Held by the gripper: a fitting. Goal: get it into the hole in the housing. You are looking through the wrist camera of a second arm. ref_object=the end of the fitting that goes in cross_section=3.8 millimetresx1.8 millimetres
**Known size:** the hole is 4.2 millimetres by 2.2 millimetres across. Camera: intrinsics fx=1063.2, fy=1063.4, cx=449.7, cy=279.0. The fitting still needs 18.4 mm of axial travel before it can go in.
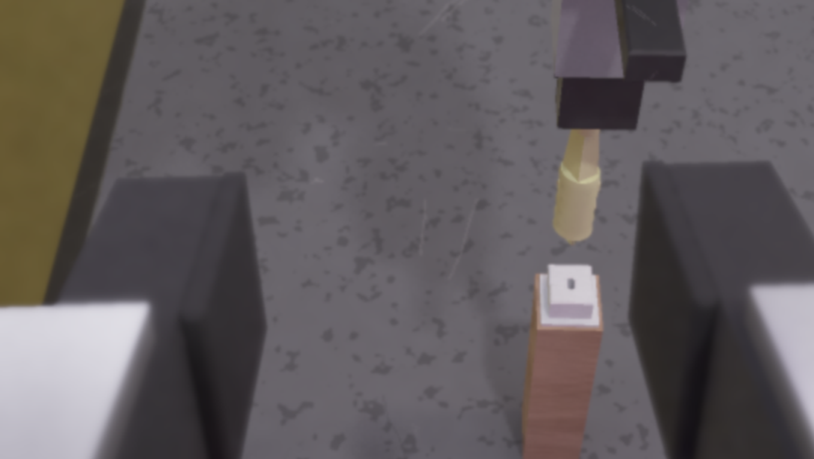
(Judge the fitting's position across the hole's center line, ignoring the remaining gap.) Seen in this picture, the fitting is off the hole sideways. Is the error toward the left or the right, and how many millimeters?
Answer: Toward the left, 1.8 mm

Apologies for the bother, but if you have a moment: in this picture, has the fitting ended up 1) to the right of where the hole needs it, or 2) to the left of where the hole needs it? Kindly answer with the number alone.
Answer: 2

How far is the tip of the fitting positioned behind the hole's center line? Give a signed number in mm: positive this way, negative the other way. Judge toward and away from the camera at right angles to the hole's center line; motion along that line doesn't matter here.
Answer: -0.7

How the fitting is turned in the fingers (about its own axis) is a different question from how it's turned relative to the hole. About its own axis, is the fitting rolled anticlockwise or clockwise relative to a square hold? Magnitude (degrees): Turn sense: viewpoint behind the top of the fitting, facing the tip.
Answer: Hard to tell from this view: probably between 0.0 deg and 34.0 deg anticlockwise. A closer look or another angle would help.

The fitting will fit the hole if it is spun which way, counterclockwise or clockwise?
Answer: clockwise

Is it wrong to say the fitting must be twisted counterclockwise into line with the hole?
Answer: Yes
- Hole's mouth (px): (571, 283)
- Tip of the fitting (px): (570, 240)
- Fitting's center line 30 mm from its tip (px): (581, 158)
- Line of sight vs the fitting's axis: 41.7 deg
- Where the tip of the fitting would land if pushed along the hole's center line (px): (564, 284)
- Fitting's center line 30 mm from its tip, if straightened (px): (581, 157)
